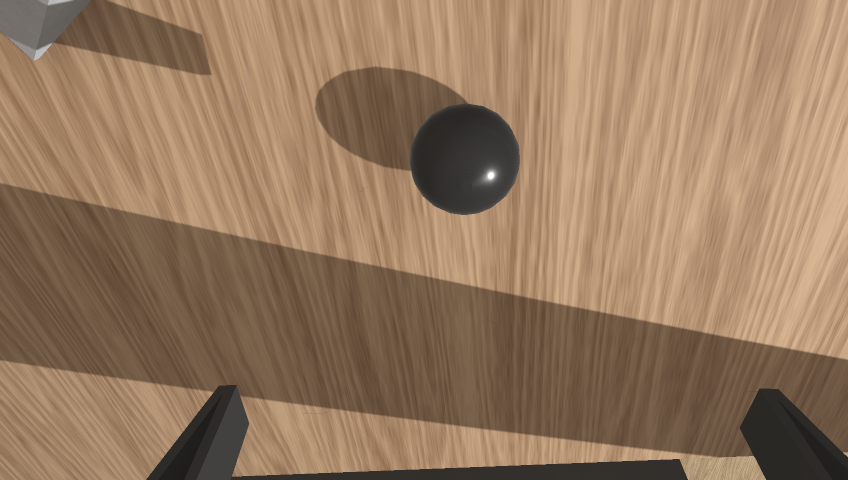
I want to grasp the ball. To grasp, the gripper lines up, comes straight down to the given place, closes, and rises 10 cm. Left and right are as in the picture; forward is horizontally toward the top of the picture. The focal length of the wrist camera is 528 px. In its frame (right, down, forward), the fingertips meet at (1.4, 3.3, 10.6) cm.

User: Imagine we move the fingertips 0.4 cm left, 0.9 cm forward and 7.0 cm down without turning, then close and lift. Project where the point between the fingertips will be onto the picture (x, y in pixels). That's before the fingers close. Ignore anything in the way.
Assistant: (463, 192)

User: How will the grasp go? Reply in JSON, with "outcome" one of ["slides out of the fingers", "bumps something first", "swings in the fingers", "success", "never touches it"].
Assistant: {"outcome": "never touches it"}

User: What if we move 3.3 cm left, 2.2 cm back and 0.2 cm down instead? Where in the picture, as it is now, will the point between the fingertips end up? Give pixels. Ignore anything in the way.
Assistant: (340, 459)

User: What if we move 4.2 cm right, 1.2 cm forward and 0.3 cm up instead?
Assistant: (729, 383)

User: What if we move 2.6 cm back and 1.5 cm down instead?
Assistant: (479, 424)

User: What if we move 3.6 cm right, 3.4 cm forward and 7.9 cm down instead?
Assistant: (605, 106)

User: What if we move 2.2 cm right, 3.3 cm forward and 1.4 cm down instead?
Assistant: (617, 234)

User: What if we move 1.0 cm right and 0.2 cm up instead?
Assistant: (544, 415)

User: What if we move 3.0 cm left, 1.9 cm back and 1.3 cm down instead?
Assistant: (358, 411)
